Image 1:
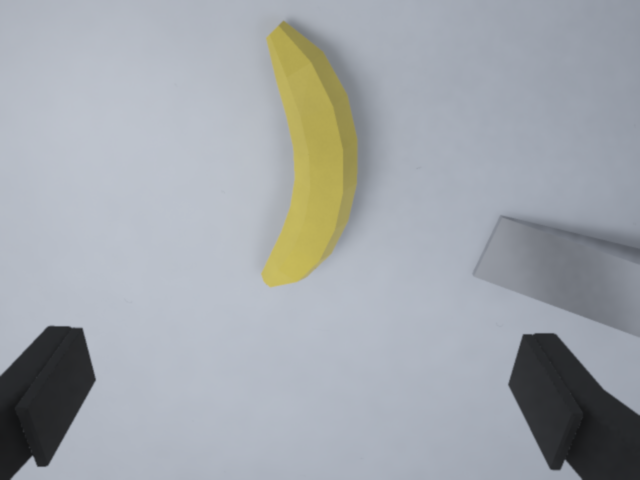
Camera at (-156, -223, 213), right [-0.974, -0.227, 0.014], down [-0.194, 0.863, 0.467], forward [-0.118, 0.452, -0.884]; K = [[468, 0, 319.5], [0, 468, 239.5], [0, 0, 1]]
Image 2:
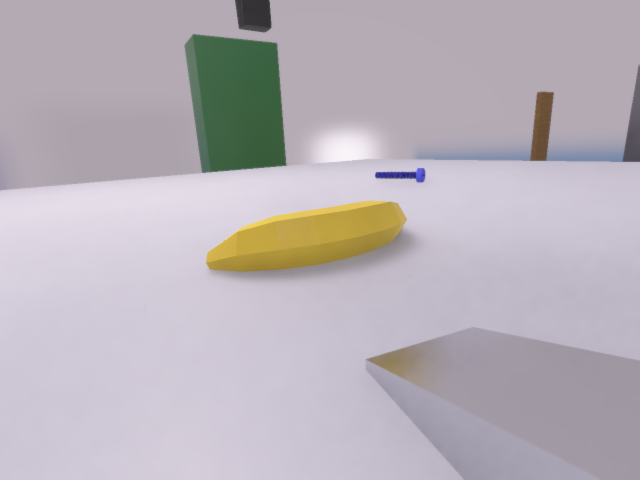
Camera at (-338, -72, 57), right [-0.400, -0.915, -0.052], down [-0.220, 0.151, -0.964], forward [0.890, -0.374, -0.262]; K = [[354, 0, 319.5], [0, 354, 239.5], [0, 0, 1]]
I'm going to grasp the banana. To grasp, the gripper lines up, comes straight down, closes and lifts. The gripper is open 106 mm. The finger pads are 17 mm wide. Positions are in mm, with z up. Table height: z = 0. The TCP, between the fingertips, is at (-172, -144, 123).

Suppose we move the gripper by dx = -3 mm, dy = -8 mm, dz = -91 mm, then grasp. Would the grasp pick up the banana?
No

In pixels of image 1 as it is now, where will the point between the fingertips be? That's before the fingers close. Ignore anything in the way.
(319, 192)

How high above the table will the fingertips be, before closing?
32 mm

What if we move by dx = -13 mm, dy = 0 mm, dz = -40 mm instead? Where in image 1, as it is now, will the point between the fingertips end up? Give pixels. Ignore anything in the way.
(345, 280)

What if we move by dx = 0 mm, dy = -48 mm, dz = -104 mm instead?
(334, 87)

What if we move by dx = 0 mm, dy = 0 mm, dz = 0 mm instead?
(304, 357)

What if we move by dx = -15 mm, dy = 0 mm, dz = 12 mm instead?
(365, 401)
